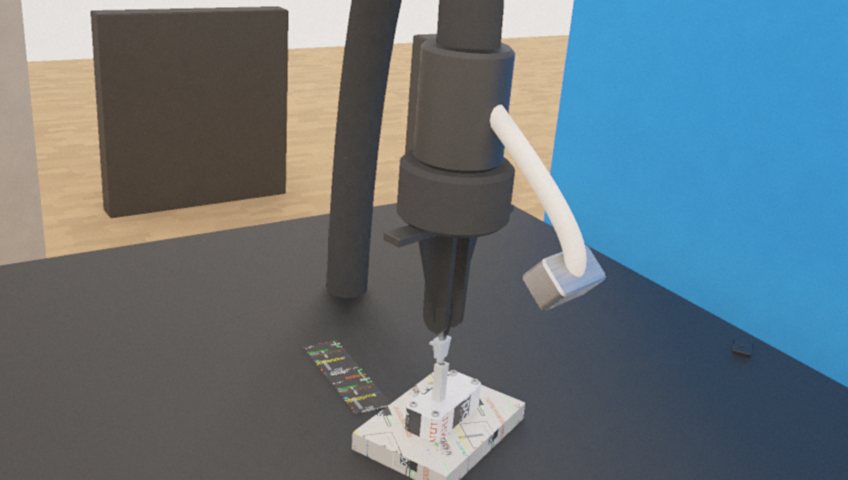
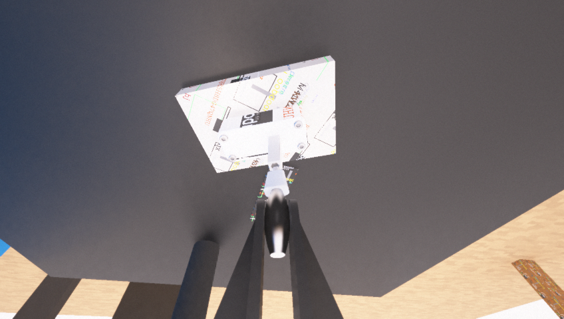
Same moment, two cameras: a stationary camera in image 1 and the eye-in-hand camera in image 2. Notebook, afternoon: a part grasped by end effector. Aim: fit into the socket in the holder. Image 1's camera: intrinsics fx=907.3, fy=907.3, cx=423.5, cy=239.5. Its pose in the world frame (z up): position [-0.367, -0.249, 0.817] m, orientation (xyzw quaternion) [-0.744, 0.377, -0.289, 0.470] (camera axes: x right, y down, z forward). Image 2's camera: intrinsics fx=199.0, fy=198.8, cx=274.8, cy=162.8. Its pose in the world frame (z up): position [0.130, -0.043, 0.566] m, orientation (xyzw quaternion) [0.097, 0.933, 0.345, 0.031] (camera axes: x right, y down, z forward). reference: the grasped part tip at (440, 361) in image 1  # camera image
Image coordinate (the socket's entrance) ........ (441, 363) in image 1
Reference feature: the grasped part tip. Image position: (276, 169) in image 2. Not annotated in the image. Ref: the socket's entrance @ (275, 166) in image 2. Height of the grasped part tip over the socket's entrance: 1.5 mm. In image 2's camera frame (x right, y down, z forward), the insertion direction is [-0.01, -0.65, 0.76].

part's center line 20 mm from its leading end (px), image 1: (442, 338)
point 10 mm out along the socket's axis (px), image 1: (442, 352)
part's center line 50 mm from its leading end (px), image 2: (277, 241)
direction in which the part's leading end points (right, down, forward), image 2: [-0.01, -0.65, 0.76]
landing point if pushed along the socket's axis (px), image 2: (276, 167)
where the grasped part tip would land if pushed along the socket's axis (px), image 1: (439, 363)
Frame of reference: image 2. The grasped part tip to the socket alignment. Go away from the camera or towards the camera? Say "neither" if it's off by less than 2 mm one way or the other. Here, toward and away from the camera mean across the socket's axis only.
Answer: neither
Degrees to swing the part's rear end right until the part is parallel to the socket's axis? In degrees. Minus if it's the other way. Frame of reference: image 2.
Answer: 0
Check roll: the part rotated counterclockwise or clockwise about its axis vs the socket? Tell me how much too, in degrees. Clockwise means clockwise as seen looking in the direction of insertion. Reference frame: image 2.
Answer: Unclear from this view: somewhere between 26° clockwise and 14° counterclockwise. I'd look again from closer, or from another side.
